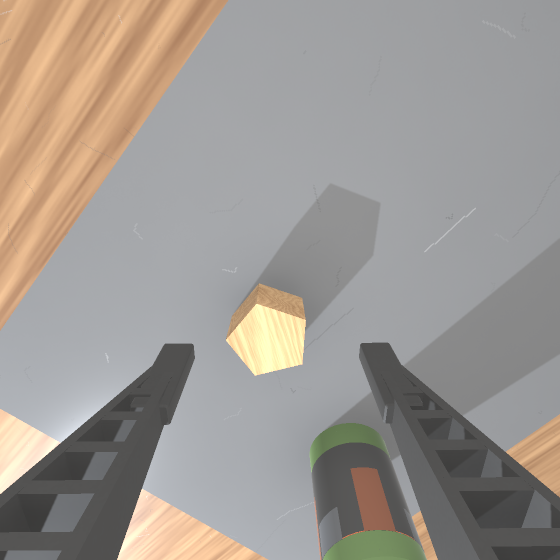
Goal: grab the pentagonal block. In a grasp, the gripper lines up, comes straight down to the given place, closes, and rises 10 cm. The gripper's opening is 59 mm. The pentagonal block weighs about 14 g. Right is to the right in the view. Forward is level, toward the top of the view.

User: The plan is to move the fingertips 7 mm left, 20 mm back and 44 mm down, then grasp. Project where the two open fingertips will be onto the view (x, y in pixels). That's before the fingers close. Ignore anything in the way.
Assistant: [203, 338] and [323, 337]

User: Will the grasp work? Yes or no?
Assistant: Yes

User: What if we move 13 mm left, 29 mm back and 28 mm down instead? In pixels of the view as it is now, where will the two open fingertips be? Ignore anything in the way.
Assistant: [184, 372] and [312, 372]

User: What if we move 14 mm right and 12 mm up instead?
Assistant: [230, 371] and [410, 370]
